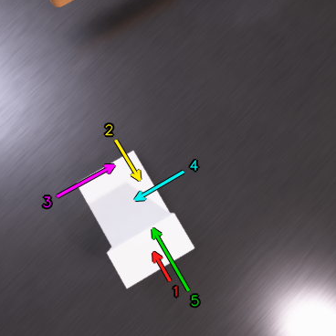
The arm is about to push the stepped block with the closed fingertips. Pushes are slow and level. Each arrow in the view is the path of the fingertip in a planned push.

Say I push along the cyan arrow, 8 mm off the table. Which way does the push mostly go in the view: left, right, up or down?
left

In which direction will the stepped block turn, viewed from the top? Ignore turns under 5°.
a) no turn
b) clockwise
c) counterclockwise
c
